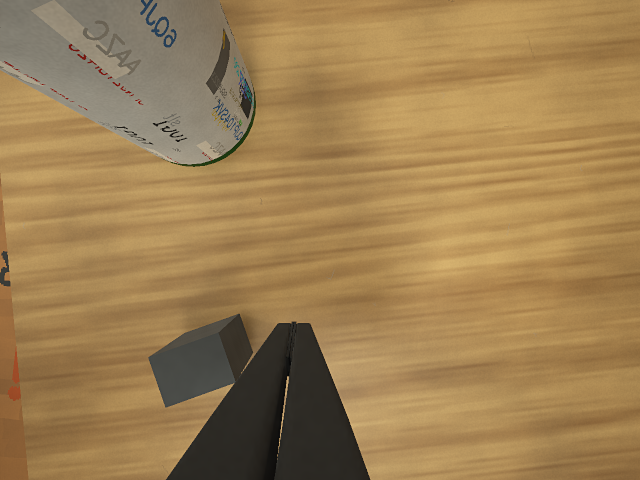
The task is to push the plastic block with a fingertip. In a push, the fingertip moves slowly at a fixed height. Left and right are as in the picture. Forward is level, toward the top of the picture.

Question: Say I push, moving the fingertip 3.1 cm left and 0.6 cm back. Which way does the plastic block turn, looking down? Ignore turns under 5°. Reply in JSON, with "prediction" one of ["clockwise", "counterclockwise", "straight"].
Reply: {"prediction": "counterclockwise"}

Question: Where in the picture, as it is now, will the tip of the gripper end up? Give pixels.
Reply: (221, 343)
